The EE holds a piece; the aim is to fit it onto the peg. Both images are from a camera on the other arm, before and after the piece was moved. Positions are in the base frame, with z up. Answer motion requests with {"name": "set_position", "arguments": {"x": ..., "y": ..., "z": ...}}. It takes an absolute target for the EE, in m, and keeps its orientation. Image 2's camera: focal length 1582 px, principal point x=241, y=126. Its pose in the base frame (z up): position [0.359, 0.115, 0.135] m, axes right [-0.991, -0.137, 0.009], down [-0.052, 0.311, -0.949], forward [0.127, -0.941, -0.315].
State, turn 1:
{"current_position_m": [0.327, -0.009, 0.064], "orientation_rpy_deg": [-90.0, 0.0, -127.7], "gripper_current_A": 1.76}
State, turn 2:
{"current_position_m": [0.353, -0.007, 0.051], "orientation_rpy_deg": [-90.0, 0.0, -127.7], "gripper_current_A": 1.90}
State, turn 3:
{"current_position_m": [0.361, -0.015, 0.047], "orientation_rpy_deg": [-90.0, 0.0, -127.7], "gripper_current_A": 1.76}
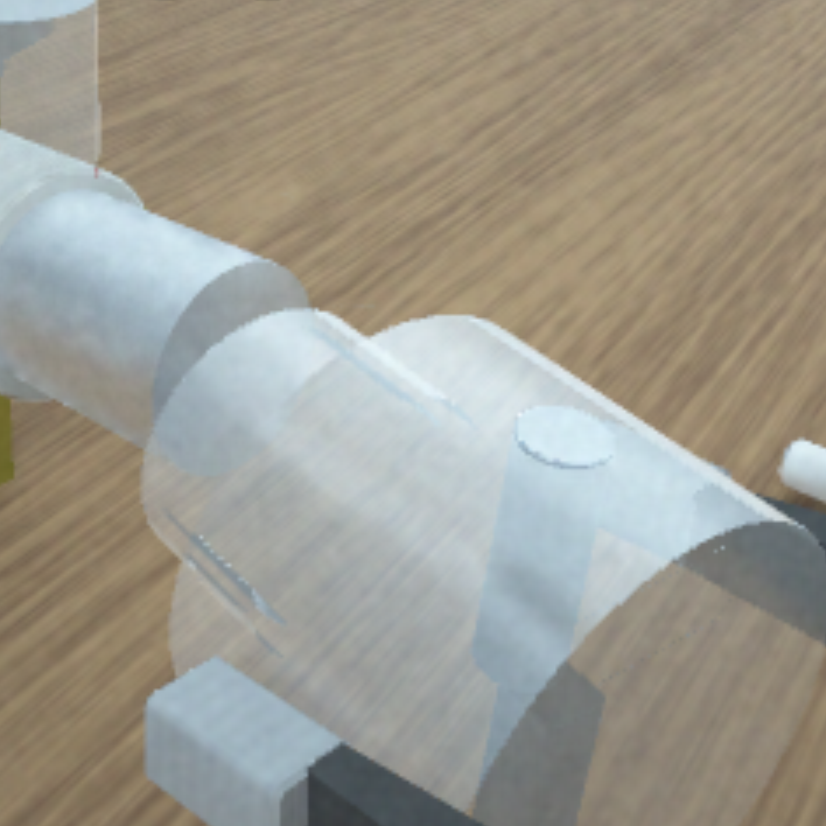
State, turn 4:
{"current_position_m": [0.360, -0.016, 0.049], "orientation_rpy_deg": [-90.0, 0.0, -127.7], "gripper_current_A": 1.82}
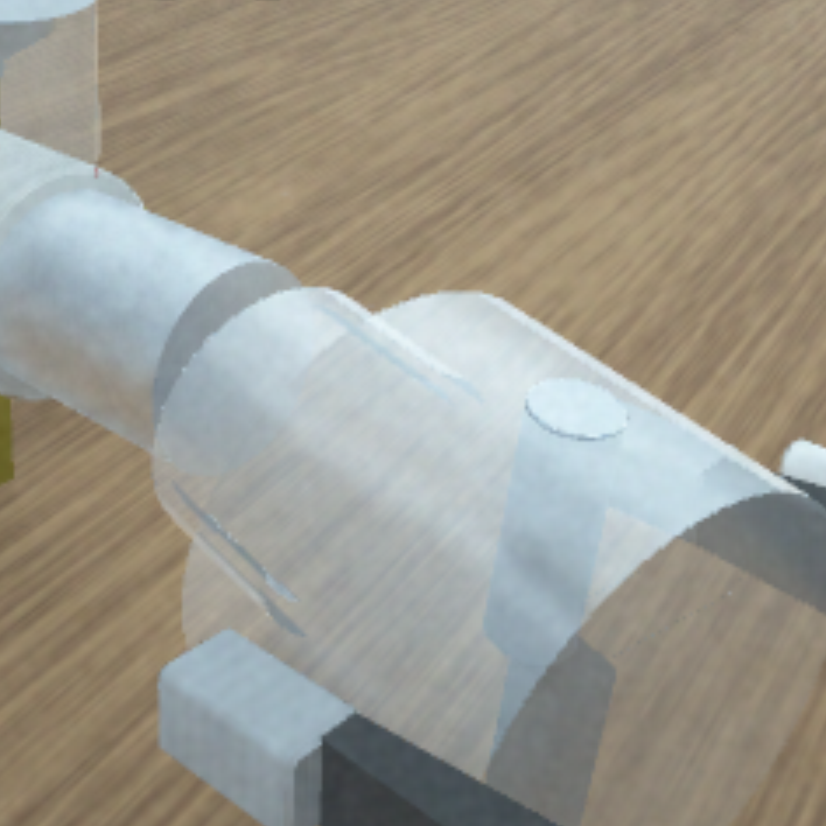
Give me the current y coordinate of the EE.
-0.016 m

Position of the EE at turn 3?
[0.361, -0.015, 0.047]

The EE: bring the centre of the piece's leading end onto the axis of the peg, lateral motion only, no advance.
{"name": "set_position", "arguments": {"x": 0.357, "y": -0.020, "z": 0.049}}
